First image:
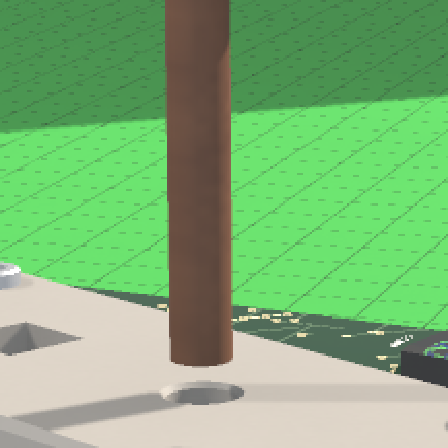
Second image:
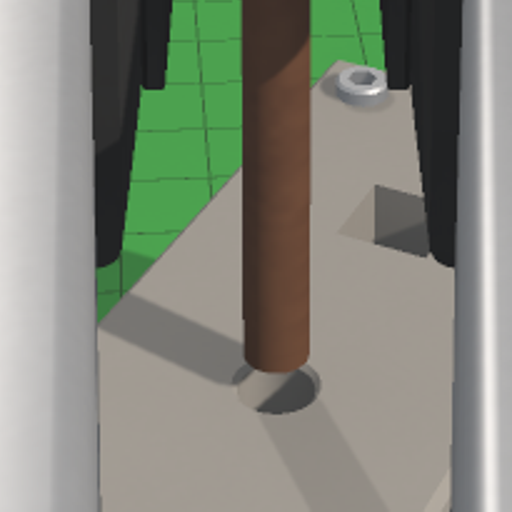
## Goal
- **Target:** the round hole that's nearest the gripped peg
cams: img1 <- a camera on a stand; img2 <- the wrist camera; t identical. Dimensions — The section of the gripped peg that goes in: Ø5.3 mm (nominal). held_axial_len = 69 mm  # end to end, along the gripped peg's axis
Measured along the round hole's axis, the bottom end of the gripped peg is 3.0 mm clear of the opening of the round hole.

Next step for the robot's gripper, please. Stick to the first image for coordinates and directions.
It's lined up and straight, so slide it straight in.
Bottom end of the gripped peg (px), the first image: (201,358)
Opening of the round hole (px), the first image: (201,392)
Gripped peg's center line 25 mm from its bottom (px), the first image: (198,61)
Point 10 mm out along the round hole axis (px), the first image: (200,277)
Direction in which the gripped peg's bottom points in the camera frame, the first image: [0.01, 0.94, 0.33]
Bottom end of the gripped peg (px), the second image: (276,352)
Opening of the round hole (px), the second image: (276,384)
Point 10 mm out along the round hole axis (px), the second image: (276,276)
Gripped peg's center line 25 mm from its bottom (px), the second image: (276,73)
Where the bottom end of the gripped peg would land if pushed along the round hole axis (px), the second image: (276,384)
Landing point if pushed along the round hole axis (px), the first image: (201,392)
